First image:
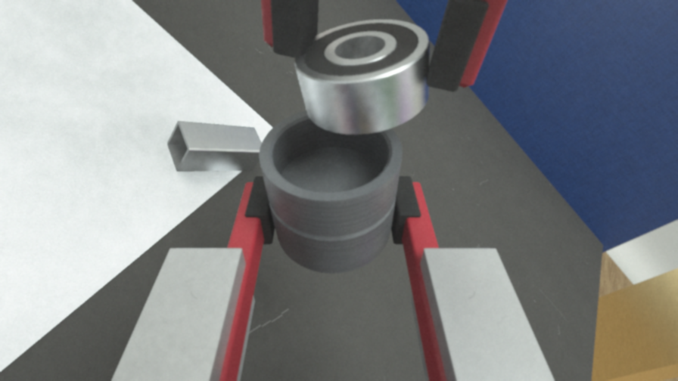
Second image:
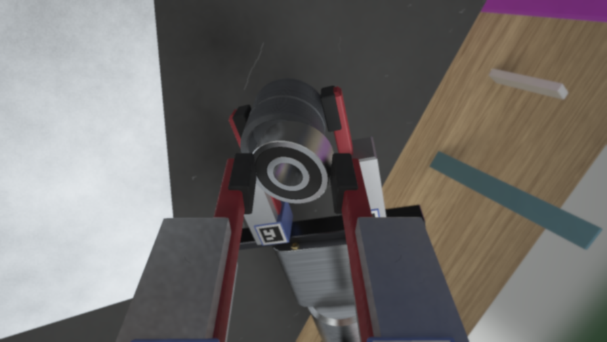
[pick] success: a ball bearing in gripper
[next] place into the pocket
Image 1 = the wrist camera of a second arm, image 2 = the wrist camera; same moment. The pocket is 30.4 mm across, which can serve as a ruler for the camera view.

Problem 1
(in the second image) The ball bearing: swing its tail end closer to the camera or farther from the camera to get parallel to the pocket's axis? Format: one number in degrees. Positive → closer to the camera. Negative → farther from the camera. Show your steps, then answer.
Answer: Leading end at [296, 153]
10 mm back along its center line: [289, 170]
If it were straight, that would be at [293, 170]
The difference has a component of 0.6 px farther from the camera
At about 2.02 px/mm, that's 0.6 / 2.02 = 0.3 mm
Its tail end leans asin(0.3 / 10) = 2° that way, so its leading end points closer to the camera
=> +2
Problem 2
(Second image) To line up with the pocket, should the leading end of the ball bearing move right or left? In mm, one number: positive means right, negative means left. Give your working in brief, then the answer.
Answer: Leading end at [296, 153], pocket at [282, 150]
Gap along the axis ≈ 11.4 mm
Pushed straight in, it lands at [298, 137]
Its miss has a component of 14.0 px right
Scale that way ≈ 2.34 px/mm
Offset = 14.0 / 2.34 = 6.0 mm
=> -6.0
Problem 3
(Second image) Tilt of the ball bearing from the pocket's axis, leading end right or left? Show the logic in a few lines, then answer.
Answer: Leading end at [296, 153]
10 mm back along its center line: [289, 170]
If it were straight, that would be at [293, 170]
The difference has a component of 4.1 px left
At about 2.69 px/mm, that's 4.1 / 2.69 = 1.5 mm
Its tail end leans asin(1.5 / 10) = 9° that way, so its leading end points right
=> right
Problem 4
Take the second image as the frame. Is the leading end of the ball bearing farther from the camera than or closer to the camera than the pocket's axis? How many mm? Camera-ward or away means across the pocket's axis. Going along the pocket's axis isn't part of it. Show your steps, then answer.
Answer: The second image: leading end at [296, 153], pocket at [282, 150]
The first image: leading end at [366, 97], pocket at [330, 147]
Let g be the gap along the axis, d the offset away from the second image's camera, and s the offset to the right in the second image
s ≈ 6.0 mm
In the second image it looks 0.1 mm out along the axis: 0.62 g + 0.78 d - 0.03 s = 0.1
In the first image it looks 12.0 mm out along the axis: 0.76 g - 0.58 d - 0.28 s = 12.0
Solving: g = 11.4 mm, d = -8.7 mm
=> 8.7 mm closer
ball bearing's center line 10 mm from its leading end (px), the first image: [361, 58]
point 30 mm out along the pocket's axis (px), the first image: [325, 31]
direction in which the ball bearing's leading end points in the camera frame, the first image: [0.17, 0.69, 0.70]
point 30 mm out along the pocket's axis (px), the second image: [272, 200]
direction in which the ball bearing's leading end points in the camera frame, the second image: [0.24, -0.65, 0.72]
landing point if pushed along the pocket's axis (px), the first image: [364, 134]
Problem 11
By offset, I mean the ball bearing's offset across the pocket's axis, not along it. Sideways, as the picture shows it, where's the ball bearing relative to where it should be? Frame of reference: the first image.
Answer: Too far right
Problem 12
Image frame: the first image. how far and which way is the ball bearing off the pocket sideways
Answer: 8.9 mm right
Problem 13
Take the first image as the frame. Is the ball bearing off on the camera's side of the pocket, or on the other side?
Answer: the other side
